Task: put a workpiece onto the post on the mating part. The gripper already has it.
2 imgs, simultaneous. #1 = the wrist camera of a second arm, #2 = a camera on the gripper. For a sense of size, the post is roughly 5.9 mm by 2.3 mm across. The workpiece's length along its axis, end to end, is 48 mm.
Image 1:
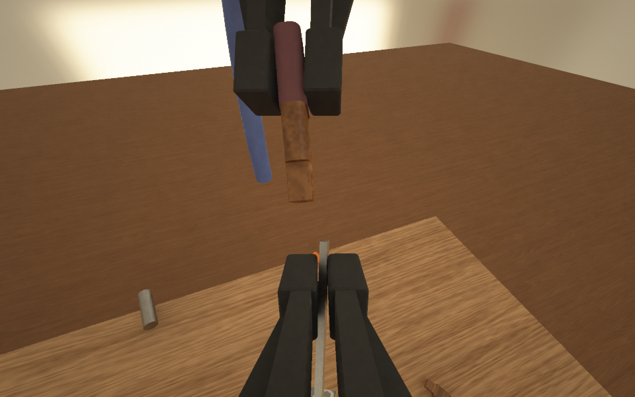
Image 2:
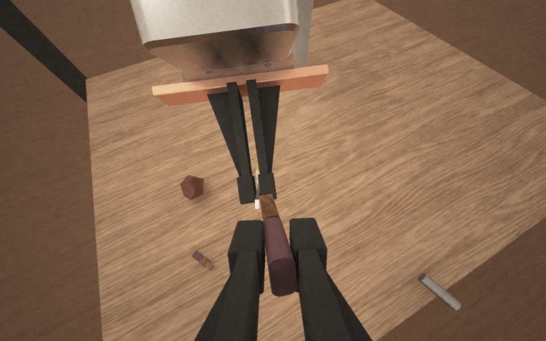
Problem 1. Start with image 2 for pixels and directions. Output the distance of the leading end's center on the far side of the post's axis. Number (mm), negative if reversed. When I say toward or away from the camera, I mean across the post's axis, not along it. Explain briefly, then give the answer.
Image 2: leading end at (266, 203), post at (256, 204)
Image 1: leading end at (302, 201), post at (324, 240)
Let g be the gap along the axis, d the offset away from image 2's camera, and s the offset to the right in image 2
s ≈ 5.3 mm
In image 2 it looks -1.3 mm out along the axis: 0.45 g + 0.89 d - 0.05 s = -1.3
In image 1 it looks 10.7 mm out along the axis: 0.99 g + 0.14 d + 0.03 s = 10.7
Solving: g = 11.6 mm, d = -7.1 mm
Answer: -7.1
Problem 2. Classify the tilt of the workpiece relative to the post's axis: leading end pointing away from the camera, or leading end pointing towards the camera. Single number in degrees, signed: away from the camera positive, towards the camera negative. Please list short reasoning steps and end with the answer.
Leading end at (266, 203)
30 mm back along its center line: (274, 238)
If it were straight, that would be at (264, 239)
The difference has a component of 1.3 px towards the camera
At about 2.28 px/mm, that's 1.3 / 2.28 = 0.6 mm
Its back end leans asin(0.6 / 30) = 1° that way, so its leading end points away from the camera
Answer: 1
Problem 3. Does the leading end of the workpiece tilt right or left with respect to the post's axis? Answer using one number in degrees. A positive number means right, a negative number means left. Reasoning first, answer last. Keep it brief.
Leading end at (266, 203)
30 mm back along its center line: (274, 238)
If it were straight, that would be at (264, 239)
The difference has a component of 9.6 px right
At about 2.67 px/mm, that's 9.6 / 2.67 = 3.6 mm
Its back end leans asin(3.6 / 30) = 7° that way, so its leading end points left
Answer: -7
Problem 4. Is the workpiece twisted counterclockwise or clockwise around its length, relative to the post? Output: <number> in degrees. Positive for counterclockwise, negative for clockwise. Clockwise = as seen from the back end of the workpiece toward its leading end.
7
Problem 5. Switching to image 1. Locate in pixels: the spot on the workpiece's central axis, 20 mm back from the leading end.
(297, 134)
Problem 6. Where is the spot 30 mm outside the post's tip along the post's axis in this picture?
(328, 145)
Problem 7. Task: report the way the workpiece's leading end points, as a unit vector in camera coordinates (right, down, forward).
[0.08, 1.00, -0.03]
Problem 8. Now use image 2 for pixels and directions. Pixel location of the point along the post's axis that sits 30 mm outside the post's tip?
(251, 235)
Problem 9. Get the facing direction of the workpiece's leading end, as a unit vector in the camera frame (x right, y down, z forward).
[-0.14, -0.29, 0.95]
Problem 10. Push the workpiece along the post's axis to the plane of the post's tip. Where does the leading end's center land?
(267, 194)
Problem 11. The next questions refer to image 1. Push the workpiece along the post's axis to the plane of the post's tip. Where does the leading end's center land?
(301, 242)
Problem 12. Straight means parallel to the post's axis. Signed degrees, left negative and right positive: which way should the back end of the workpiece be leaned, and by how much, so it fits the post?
+7°
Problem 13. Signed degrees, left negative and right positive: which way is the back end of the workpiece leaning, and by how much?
-7°
